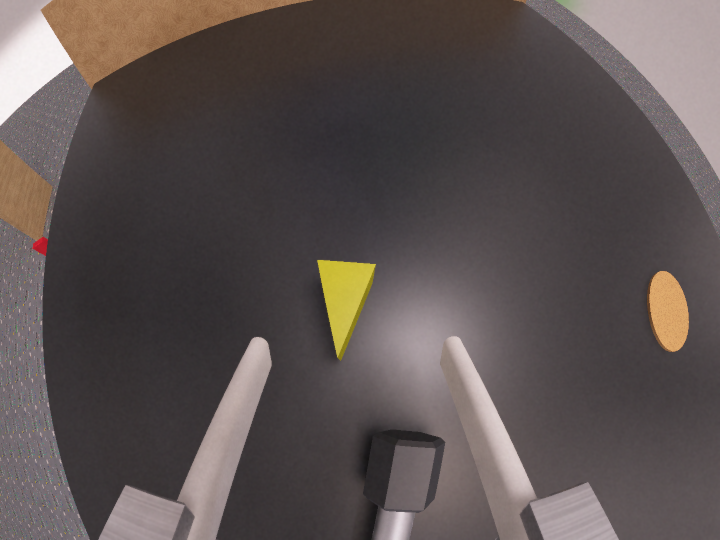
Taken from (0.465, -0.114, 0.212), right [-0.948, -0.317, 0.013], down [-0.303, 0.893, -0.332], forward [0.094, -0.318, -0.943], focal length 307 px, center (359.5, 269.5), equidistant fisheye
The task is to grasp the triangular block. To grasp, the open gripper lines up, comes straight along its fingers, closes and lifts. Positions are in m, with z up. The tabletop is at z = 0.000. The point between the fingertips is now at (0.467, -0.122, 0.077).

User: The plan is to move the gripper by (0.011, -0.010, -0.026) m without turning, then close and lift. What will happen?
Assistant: The fingers miss it, and close on air.

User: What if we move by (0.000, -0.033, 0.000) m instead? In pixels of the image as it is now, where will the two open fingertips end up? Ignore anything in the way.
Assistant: (296, 285) and (457, 285)

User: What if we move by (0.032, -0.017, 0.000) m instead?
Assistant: (226, 294) and (385, 295)

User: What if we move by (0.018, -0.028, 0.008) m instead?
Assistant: (253, 277) and (423, 276)
